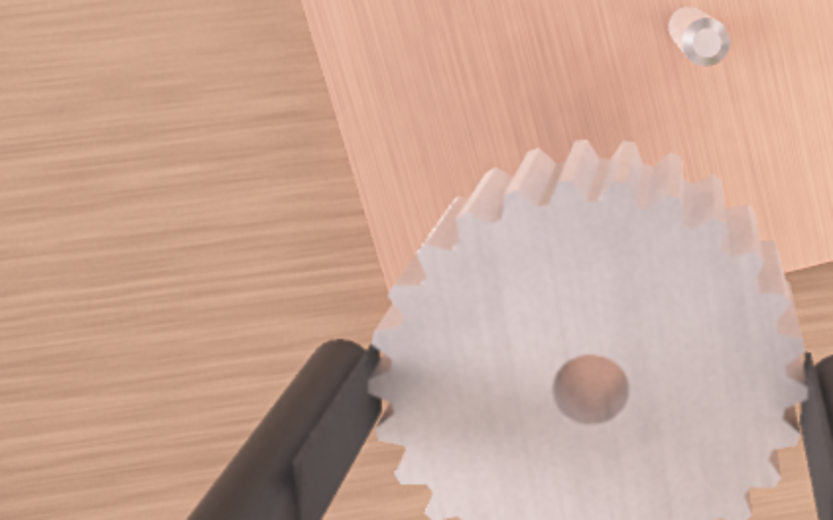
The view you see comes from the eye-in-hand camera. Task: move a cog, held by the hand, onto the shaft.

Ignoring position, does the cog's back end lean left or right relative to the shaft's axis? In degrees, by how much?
Left, 4°
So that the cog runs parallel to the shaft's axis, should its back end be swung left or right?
Right
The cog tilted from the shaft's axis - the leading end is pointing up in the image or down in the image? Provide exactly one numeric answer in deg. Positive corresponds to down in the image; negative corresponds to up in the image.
-4
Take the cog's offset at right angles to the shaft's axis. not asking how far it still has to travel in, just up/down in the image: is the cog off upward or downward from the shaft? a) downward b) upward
a
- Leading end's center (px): (603,325)
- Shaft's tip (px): (707,43)
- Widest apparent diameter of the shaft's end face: 29 px
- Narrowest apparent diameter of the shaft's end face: 29 px
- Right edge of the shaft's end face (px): (721,42)
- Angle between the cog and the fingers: 0°
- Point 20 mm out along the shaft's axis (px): (719,53)
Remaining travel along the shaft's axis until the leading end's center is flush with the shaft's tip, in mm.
Unclear from nearly end-on: probably 25 to 46 mm. A look from the side would help.
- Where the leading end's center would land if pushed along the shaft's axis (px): (602,249)
